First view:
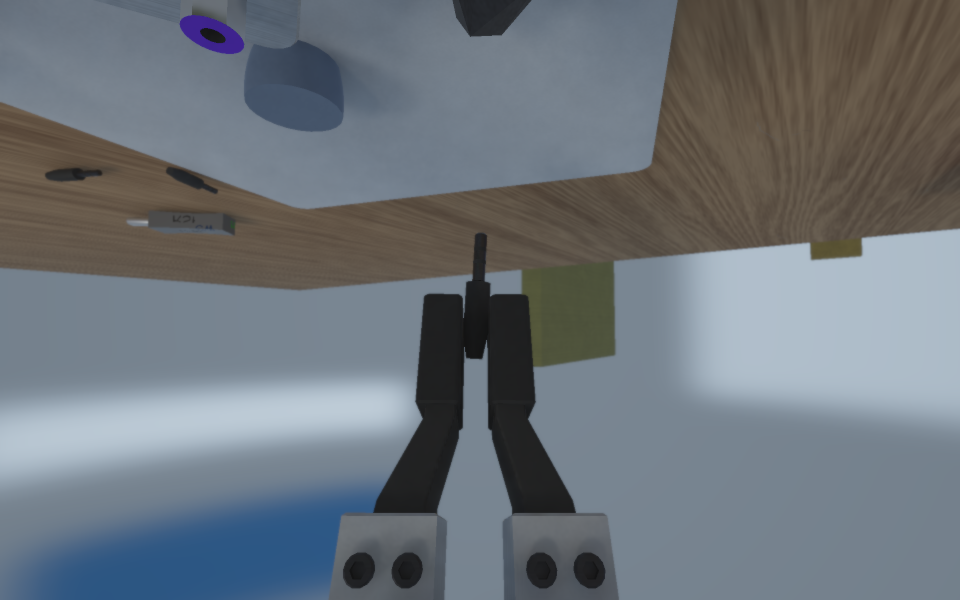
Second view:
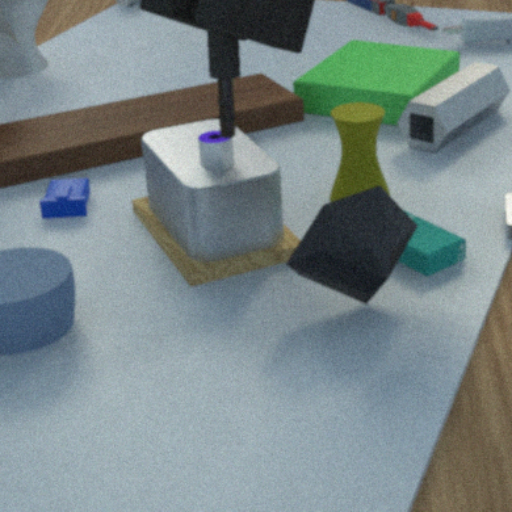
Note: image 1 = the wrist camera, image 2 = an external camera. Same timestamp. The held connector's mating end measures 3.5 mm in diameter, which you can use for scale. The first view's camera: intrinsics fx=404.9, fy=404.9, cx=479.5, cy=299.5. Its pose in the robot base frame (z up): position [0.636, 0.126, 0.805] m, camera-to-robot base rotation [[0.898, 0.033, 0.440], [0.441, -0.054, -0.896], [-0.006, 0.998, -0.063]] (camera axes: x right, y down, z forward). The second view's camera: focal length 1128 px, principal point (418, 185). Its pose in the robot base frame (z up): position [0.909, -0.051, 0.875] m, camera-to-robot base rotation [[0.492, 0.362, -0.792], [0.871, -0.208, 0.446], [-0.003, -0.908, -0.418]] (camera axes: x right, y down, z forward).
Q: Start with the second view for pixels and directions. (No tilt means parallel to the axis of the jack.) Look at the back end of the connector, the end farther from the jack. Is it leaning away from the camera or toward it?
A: Away

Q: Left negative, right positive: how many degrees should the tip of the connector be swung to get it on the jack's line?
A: 2°

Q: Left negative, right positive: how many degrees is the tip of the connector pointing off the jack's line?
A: -2°

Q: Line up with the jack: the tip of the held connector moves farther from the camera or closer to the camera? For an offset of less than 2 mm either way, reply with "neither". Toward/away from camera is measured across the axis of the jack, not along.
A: farther
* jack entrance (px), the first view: (213, 35)
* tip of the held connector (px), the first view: (481, 233)
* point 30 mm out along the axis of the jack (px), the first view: (204, 202)
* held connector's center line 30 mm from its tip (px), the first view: (475, 341)
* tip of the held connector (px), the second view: (228, 137)
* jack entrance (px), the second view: (215, 136)
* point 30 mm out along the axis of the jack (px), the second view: (206, 34)
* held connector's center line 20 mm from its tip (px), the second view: (223, 48)
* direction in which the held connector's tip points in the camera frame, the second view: [-0.01, 0.95, 0.33]
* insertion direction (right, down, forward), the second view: [0.00, 0.91, 0.42]
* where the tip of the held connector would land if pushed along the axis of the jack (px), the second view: (236, 238)
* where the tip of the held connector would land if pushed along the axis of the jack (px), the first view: (481, 145)
